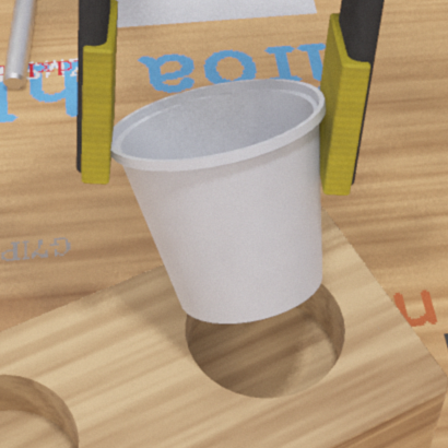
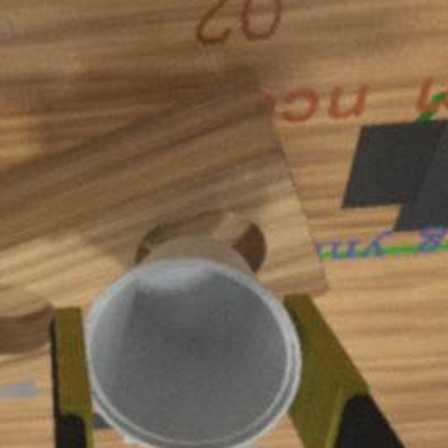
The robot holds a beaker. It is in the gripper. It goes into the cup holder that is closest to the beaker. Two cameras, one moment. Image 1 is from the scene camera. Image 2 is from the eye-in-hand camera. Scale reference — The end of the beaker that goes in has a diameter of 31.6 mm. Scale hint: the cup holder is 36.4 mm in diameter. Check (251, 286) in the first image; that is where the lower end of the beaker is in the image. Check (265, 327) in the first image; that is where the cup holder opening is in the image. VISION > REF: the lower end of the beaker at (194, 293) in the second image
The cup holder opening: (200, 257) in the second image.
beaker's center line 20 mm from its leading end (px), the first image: (233, 203)
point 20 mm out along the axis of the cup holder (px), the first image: (268, 276)
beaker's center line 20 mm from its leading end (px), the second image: (190, 324)
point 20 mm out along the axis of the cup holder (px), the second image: (209, 313)
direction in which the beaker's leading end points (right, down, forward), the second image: [0.18, -0.34, 0.92]
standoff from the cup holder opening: 14.3 mm
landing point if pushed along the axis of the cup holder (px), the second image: (188, 253)
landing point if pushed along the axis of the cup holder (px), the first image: (249, 322)
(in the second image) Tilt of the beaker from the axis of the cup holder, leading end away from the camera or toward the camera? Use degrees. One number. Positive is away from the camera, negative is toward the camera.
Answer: 29.9
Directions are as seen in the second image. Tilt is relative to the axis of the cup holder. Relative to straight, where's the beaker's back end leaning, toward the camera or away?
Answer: It's leaning toward the camera.
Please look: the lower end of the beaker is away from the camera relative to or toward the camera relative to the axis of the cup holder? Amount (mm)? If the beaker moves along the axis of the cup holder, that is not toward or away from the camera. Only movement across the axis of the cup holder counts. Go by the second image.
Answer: toward, 2.2 mm
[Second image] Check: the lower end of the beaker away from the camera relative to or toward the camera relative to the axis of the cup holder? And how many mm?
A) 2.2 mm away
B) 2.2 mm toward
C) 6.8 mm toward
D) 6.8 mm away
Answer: B
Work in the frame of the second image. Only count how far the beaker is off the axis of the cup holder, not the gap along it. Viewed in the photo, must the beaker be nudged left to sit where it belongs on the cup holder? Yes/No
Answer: No
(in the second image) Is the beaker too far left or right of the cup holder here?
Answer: left
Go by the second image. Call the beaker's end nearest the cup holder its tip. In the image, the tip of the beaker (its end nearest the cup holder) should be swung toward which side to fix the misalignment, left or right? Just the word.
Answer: left
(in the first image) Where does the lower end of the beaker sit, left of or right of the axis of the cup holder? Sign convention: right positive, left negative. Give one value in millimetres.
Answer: -3.6
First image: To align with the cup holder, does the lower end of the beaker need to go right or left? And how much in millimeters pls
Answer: right, 3.6 mm
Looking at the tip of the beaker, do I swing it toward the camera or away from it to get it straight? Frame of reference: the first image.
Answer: Away
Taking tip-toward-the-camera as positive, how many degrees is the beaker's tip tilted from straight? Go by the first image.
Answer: 27.4 degrees
